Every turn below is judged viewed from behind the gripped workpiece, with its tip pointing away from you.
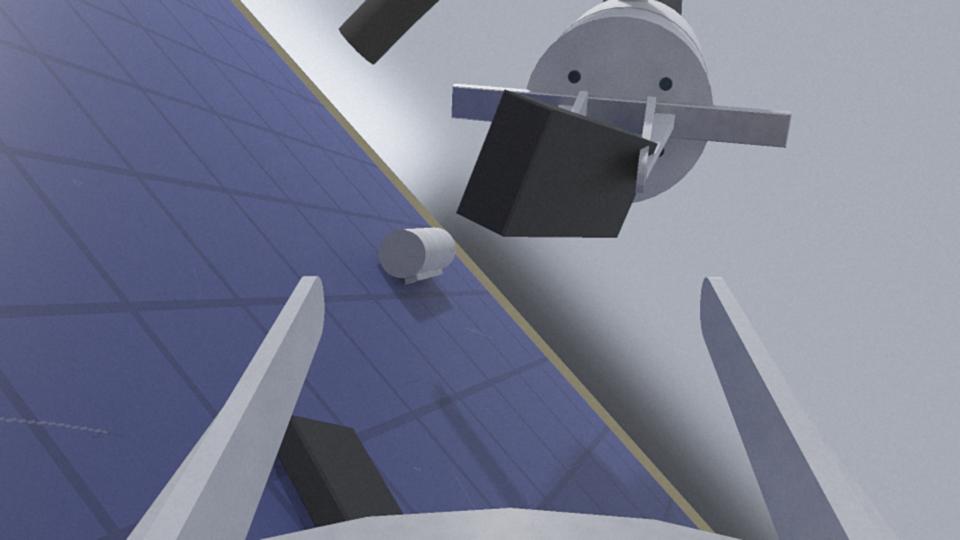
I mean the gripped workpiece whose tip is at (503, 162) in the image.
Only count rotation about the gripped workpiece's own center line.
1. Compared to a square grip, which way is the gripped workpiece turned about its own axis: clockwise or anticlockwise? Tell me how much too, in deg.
anticlockwise, 18°

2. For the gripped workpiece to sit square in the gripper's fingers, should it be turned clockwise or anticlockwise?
clockwise
